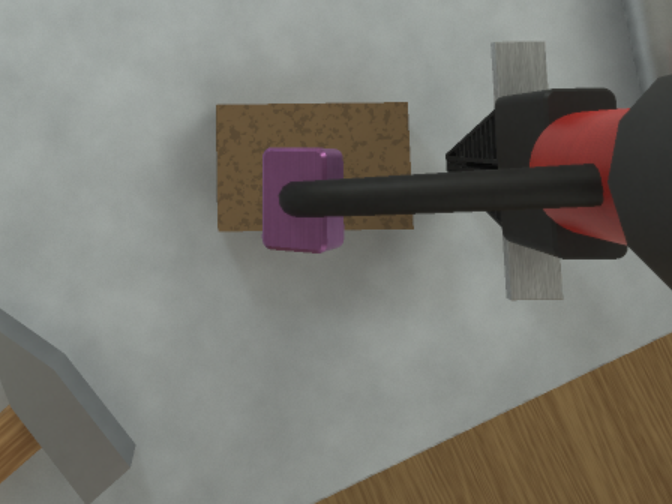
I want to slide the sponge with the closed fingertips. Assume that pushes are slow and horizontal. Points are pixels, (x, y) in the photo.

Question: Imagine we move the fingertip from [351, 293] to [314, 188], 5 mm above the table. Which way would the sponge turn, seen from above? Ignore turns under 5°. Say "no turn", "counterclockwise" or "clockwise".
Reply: no turn
